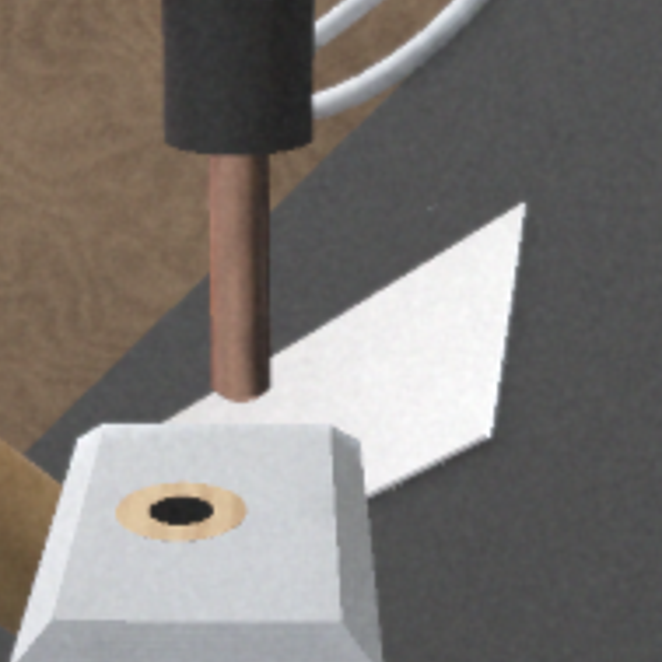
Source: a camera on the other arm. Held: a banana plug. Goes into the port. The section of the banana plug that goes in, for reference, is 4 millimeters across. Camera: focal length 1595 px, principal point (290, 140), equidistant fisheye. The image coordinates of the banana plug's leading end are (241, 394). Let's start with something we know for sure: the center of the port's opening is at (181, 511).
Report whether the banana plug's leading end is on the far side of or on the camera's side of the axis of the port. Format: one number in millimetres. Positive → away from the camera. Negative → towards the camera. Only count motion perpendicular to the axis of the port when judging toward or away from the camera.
5.0
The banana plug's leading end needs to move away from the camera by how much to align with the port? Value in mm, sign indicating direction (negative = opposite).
-5.0
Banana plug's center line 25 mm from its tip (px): (238, 31)
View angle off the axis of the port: 63.5 deg
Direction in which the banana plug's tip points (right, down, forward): [0.00, 0.97, 0.23]
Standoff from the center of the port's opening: 6.3 mm
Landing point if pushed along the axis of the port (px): (242, 478)
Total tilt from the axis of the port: 0.2 deg
